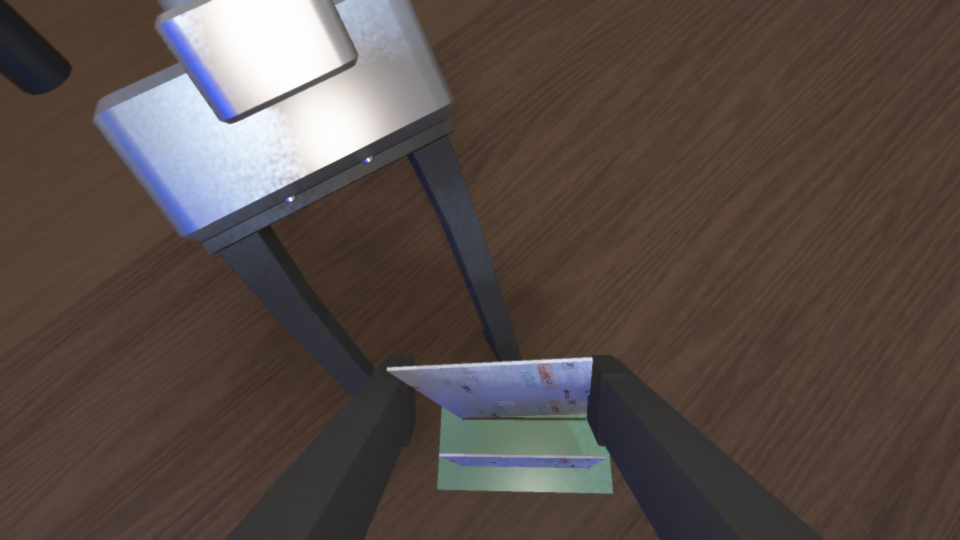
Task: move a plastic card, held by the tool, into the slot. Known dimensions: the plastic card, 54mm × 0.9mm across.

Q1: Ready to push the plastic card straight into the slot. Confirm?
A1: No. Tilt the plastic card's top 5° right, pivoting on its tip. Then guide it straight in.
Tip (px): x=522, y=415
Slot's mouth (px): x=523, y=418
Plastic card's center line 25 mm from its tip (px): x=515, y=404
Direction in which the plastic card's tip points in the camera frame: [0.19, 0.43, 0.88]
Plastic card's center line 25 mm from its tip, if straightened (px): x=521, y=404
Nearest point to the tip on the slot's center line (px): x=522, y=415
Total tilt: 5°
